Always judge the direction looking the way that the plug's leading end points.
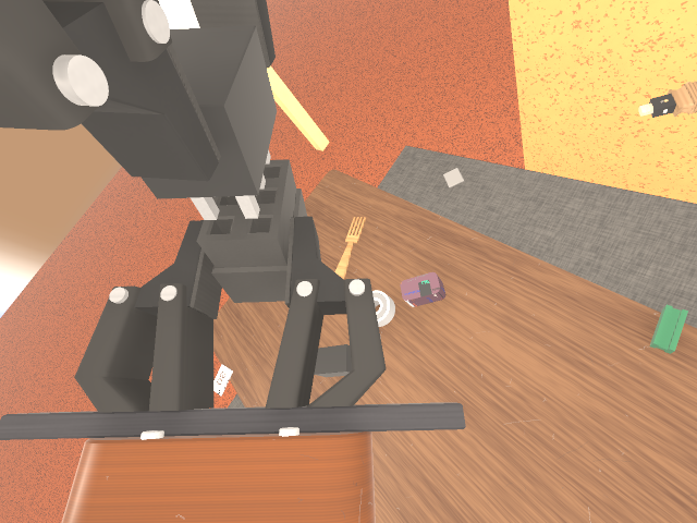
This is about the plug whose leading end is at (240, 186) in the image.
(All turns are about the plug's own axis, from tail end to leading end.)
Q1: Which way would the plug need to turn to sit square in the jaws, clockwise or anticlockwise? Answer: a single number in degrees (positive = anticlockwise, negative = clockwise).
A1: -7
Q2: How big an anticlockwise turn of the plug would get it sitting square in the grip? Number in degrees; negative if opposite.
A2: -7
